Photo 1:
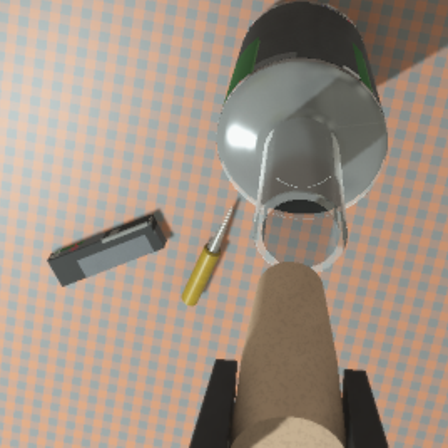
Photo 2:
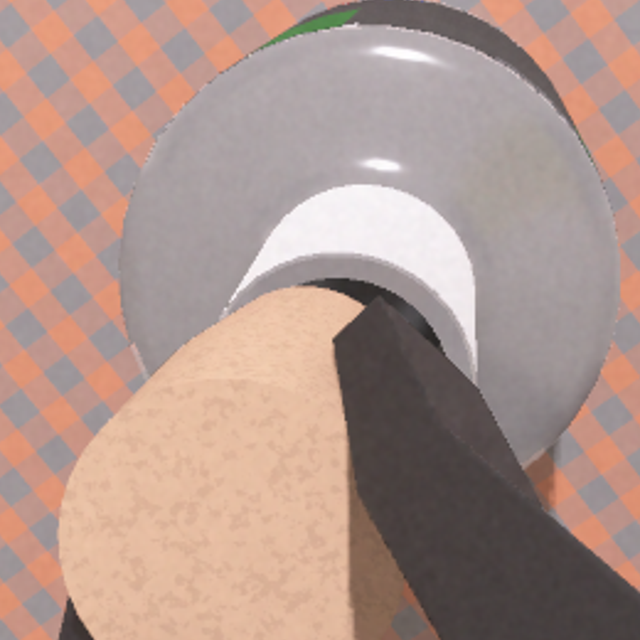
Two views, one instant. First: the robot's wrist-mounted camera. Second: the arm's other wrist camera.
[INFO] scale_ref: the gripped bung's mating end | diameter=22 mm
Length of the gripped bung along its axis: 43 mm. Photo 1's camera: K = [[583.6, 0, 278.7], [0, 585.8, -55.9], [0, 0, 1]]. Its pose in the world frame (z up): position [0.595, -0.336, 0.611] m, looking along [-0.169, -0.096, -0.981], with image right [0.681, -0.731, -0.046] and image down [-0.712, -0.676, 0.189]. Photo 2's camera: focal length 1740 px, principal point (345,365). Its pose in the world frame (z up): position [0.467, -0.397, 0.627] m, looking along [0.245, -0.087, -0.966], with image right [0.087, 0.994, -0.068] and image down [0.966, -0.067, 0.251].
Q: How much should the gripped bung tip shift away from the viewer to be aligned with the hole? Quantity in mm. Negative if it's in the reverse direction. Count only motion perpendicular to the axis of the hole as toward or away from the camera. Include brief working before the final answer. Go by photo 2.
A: Photo 2: tip at (306,382), hole at (338,387)
Photo 1: tip at (290,290), hole at (300,234)
Let g be the gap along the axis, d the offset away from photo 2's camera, and s the offset to the right in photo 2
s ≈ -3.1 mm
In photo 2 it looks 0.3 mm out along the axis: 0.27 g + 0.96 d + 0.03 s = 0.3
In photo 1 it looks 13.4 mm out along the axis: 0.6 g - 0.35 d - 0.72 s = 13.4
Solving: g = 16.2 mm, d = -4.1 mm
Final answer: 4.1
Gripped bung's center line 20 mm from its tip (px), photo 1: (289,359)
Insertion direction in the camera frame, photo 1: [0.05, -0.19, 0.98]
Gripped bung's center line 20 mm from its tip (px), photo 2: (276,448)
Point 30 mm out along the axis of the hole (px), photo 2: (312,483)
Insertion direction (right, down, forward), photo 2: [0.07, -0.25, 0.97]
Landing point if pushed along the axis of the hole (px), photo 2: (320,340)
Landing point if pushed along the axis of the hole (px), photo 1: (291,247)
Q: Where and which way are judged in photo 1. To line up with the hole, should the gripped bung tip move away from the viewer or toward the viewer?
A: Toward
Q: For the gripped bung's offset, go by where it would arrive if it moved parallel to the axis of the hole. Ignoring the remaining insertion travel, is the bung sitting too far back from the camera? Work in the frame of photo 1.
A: Yes.
